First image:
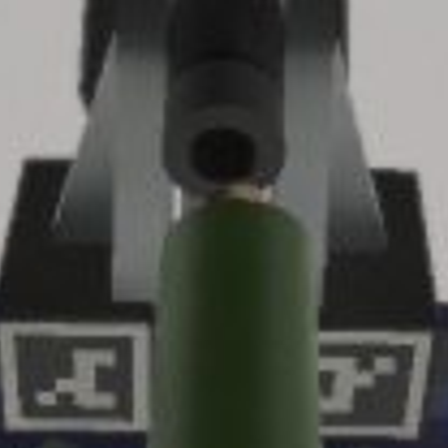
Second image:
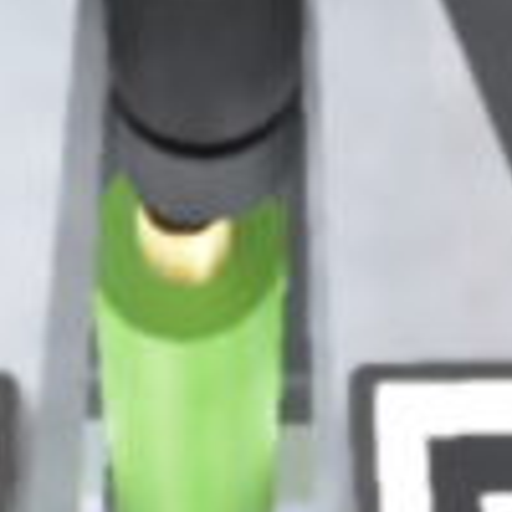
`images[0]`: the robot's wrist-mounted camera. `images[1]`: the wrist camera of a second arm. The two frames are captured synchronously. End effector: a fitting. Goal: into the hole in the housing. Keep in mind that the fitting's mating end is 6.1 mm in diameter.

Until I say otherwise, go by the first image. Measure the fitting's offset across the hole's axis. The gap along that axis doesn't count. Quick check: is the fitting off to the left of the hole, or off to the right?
It's off to the right.

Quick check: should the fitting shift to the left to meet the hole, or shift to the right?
It should shift to the left.
